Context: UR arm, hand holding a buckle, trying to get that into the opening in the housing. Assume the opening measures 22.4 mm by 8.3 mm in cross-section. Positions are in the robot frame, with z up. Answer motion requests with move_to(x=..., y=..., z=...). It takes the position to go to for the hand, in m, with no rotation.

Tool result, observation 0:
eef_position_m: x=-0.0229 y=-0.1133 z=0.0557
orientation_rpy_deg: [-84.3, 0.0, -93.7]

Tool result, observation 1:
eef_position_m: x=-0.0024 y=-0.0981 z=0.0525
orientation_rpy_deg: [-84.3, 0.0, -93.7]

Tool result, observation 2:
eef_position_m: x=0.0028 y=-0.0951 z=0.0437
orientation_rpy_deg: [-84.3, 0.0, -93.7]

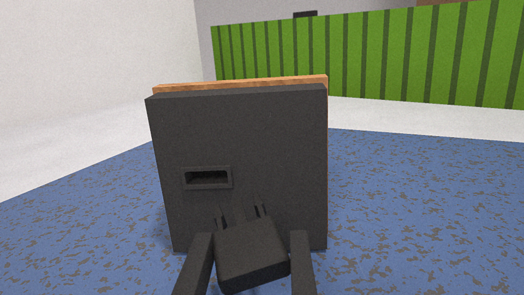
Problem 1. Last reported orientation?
[-84.3, 0.0, -93.7]
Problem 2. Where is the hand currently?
x=0.0028 y=-0.0951 z=0.0437
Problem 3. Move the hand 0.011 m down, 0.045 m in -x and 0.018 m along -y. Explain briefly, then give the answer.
Now at x=0.0028 y=-0.0951 z=0.0437
Move by x=-0.0450 y=-0.0180 z=-0.0110
x: 0.0028 - 0.0450 = -0.0422
y: -0.0951 - 0.0180 = -0.1131
z: 0.0437 - 0.0110 = 0.0327
=> move_to(x=-0.0422, y=-0.1131, z=0.0327)
